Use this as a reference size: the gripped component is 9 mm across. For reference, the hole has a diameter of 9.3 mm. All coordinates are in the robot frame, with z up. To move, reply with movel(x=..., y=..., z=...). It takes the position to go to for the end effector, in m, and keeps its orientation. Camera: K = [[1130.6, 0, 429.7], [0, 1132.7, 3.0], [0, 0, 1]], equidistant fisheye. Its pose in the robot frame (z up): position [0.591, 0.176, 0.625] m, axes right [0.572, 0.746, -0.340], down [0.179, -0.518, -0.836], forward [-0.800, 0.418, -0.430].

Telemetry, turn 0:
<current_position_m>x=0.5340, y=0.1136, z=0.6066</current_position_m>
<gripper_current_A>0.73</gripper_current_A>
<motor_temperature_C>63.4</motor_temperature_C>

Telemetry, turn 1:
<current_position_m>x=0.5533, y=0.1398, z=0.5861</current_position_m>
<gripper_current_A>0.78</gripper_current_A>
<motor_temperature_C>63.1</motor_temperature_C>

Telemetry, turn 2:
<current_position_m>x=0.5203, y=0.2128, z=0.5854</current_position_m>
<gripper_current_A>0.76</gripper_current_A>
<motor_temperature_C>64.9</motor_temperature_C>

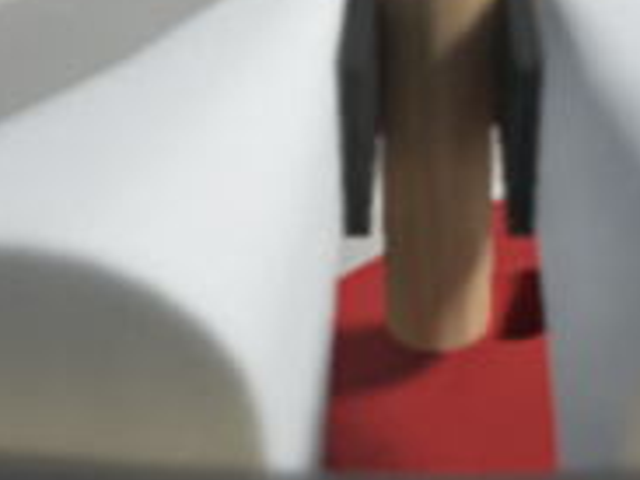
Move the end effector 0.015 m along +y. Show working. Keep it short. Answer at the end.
Now at x=0.5203, y=0.2128, z=0.5854
Move by x=0.0000, y=0.0150, z=0.0000
x: 0.5203 + 0.0000 = 0.5203
y: 0.2128 + 0.0150 = 0.2278
z: 0.5854 + 0.0000 = 0.5854
Final answer: movel(x=0.5203, y=0.2278, z=0.5854)
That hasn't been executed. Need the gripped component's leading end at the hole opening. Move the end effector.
movel(x=0.5222, y=0.2200, z=0.5815)
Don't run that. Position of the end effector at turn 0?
x=0.5340, y=0.1136, z=0.6066
